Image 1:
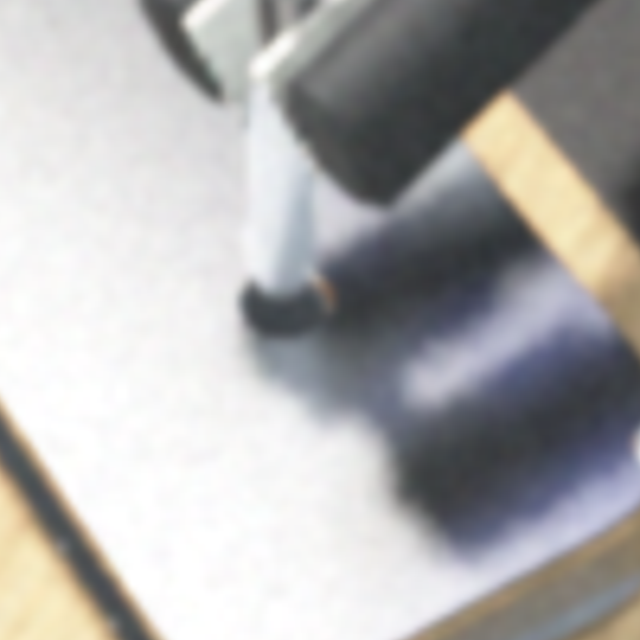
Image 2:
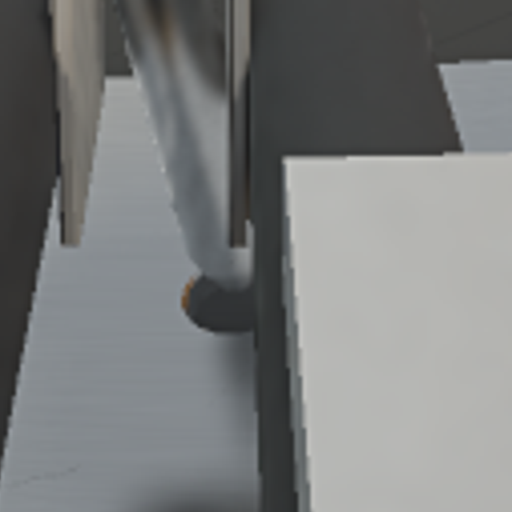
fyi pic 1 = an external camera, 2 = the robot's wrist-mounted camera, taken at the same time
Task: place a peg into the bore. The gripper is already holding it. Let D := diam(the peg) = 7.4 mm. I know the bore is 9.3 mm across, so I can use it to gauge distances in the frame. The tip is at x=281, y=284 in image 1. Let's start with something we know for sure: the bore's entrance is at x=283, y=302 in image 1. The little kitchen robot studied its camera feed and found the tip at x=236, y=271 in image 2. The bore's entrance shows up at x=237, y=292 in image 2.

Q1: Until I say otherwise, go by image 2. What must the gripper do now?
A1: Tilt the peg's rear end 5° away from the camera, pivoting on its tip. Then slide it straight in.
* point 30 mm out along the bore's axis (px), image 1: x=273, y=123
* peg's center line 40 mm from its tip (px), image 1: x=288, y=19
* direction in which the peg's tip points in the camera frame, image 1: [-0.03, 0.73, 0.68]
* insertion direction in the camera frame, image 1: [0.03, 0.68, 0.73]
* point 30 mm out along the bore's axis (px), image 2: x=166, y=32
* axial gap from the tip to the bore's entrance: 2.8 mm
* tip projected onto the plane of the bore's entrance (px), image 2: x=242, y=293
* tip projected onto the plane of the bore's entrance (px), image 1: x=282, y=300
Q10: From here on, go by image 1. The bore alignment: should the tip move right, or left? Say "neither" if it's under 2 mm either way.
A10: neither
